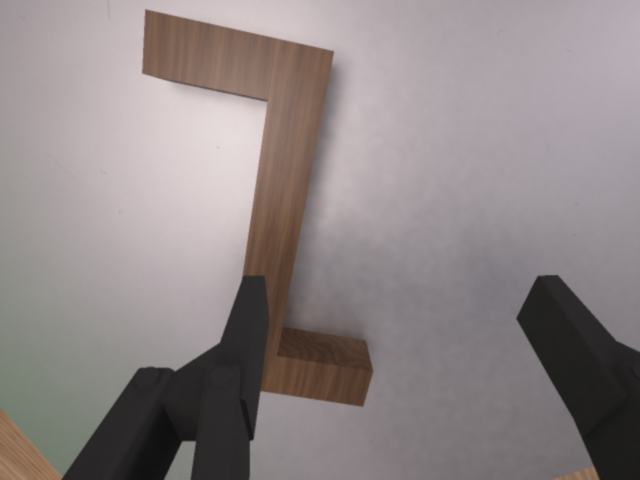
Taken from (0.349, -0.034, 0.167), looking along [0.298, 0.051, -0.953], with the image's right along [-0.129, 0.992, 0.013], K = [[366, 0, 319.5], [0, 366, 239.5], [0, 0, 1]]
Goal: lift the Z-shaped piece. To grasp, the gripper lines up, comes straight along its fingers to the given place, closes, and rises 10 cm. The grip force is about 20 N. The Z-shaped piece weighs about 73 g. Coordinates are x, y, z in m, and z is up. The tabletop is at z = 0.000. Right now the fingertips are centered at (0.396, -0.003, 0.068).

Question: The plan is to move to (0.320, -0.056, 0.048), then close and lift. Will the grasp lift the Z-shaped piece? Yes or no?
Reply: No
